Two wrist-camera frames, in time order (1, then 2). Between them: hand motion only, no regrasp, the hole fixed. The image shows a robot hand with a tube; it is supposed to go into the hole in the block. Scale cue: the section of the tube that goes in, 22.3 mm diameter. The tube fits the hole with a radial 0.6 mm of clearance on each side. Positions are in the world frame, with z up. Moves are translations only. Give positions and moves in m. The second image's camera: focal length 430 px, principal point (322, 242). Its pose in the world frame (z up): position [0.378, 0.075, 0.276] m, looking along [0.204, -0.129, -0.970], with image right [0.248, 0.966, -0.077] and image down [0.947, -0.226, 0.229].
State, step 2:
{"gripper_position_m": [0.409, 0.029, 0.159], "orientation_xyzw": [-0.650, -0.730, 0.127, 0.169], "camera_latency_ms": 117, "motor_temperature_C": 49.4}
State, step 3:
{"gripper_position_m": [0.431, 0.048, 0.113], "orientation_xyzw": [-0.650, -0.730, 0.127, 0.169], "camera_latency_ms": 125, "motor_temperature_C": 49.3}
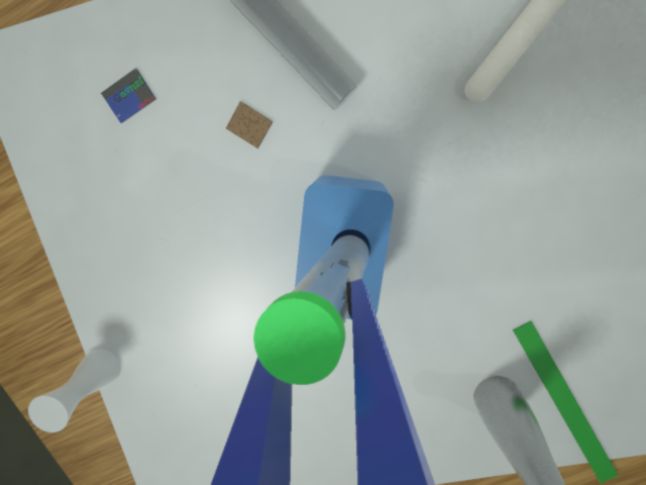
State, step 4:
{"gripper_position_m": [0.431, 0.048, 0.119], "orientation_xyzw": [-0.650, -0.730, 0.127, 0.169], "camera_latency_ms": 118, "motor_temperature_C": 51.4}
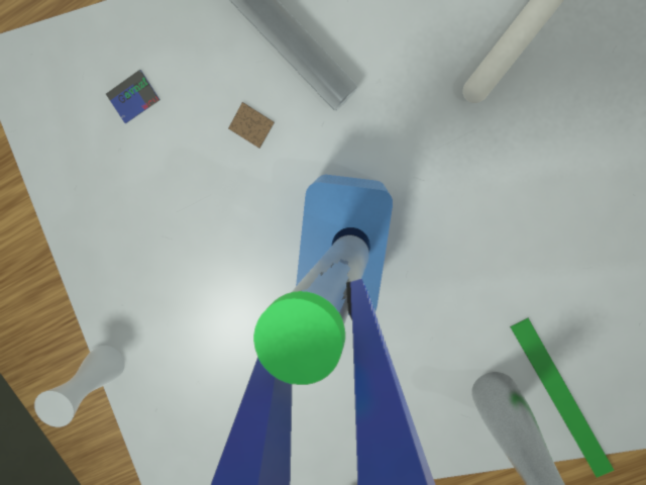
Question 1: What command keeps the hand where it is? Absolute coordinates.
[0.431, 0.048, 0.119]
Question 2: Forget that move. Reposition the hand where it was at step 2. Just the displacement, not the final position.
[-0.022, -0.019, 0.040]
